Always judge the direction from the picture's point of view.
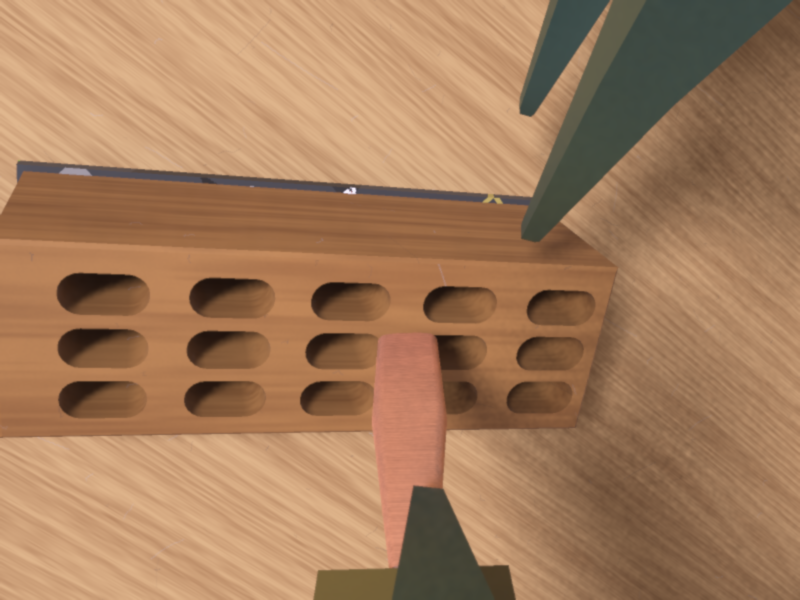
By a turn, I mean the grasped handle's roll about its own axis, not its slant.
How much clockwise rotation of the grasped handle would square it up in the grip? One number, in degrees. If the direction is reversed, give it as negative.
9
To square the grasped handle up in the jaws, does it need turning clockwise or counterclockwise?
clockwise
